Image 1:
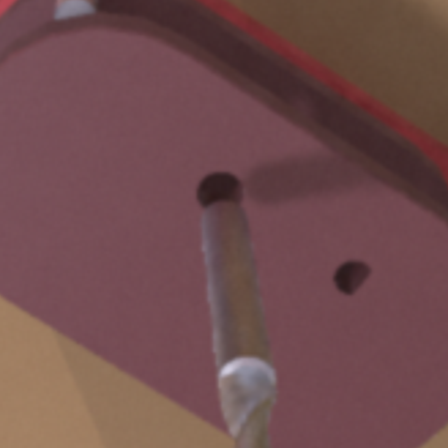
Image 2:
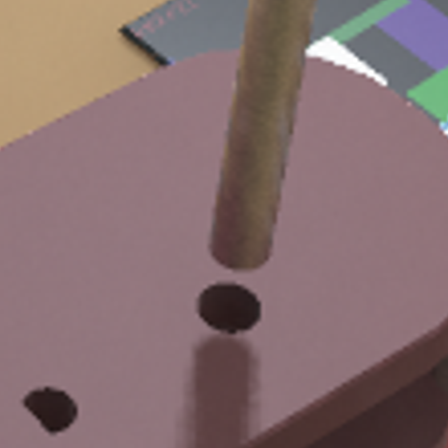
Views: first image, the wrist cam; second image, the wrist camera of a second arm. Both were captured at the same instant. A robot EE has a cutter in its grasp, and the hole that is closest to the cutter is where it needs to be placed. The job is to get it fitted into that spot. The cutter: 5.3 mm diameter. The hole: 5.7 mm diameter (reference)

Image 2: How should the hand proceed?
It's lined up and straight, so guide it straight in.
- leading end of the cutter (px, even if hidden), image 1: [224, 219]
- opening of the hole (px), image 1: [220, 193]
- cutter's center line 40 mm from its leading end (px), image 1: [252, 418]
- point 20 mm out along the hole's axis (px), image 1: [231, 273]
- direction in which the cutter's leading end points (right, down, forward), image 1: [0.02, -0.29, 0.96]
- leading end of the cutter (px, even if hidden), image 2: [238, 251]
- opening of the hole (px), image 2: [229, 307]
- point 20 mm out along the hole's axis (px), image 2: [257, 145]
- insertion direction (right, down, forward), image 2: [-0.11, 0.80, 0.59]
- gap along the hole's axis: 7.1 mm
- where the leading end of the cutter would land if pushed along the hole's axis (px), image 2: [229, 307]
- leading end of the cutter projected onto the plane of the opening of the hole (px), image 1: [220, 193]
